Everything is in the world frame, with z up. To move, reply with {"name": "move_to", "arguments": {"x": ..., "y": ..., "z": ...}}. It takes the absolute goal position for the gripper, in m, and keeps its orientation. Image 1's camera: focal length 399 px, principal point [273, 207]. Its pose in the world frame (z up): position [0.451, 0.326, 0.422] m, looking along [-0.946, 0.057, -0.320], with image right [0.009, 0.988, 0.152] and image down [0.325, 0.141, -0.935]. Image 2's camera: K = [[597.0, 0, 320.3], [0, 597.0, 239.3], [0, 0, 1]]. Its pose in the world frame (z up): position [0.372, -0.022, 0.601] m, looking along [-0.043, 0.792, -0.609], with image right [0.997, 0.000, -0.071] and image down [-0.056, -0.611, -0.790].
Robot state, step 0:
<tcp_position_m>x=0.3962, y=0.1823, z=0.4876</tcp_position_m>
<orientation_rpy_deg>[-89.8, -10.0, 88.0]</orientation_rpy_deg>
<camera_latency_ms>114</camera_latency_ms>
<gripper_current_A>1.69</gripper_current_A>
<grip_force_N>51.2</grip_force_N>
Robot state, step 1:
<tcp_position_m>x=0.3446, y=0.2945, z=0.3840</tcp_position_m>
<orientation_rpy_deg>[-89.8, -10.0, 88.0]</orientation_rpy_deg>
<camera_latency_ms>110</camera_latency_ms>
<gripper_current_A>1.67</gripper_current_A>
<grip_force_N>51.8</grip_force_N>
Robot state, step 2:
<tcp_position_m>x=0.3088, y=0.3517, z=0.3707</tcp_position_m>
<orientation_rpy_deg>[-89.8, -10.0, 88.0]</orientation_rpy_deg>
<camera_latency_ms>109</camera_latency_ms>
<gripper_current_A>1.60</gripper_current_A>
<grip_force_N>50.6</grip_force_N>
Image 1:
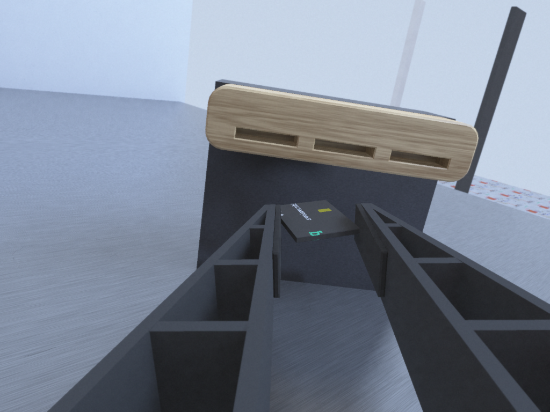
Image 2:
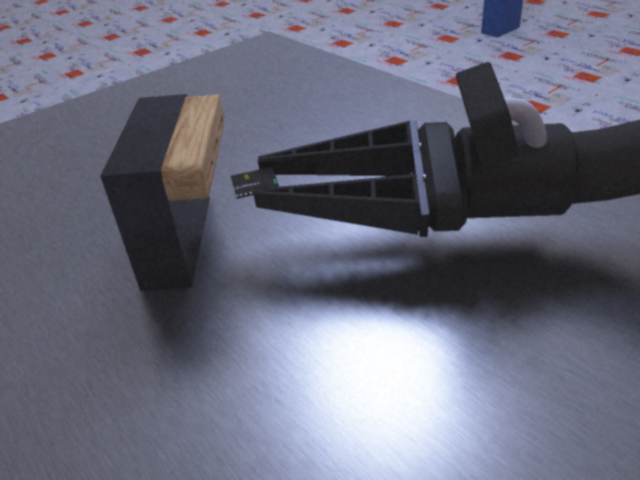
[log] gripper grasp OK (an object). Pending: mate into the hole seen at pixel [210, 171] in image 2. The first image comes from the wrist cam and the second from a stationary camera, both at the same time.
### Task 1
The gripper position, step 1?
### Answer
x=0.3446, y=0.2945, z=0.3840
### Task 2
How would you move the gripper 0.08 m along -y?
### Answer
{"name": "move_to", "arguments": {"x": 0.3088, "y": 0.2717, "z": 0.3707}}
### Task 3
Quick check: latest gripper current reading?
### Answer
1.60 A
